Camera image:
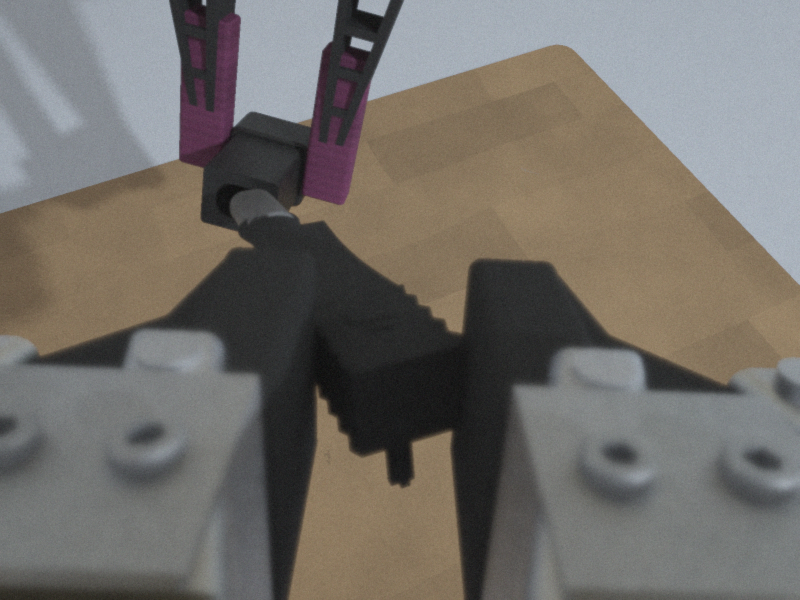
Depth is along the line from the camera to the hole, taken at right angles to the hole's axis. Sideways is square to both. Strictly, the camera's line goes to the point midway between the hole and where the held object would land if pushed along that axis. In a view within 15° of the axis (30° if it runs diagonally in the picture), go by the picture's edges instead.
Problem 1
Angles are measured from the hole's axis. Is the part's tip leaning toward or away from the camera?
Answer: It's leaning away from the camera.

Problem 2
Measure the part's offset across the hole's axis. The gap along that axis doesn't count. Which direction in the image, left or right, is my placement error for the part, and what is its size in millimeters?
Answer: Right, 2.4 mm

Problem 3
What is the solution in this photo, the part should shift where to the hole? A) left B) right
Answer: A

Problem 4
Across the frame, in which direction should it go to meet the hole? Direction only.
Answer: left

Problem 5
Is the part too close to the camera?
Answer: Yes.

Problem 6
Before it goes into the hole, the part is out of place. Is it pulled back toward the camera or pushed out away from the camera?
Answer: Pulled back

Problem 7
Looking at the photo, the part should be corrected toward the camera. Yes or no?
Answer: No

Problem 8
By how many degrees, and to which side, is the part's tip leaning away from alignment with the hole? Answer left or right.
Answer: 15 degrees, left

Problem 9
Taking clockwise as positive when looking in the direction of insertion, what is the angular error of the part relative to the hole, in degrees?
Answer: -16°

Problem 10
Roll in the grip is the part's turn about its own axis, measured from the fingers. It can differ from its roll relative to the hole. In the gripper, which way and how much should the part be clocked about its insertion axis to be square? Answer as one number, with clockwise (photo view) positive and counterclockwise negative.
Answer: 7°
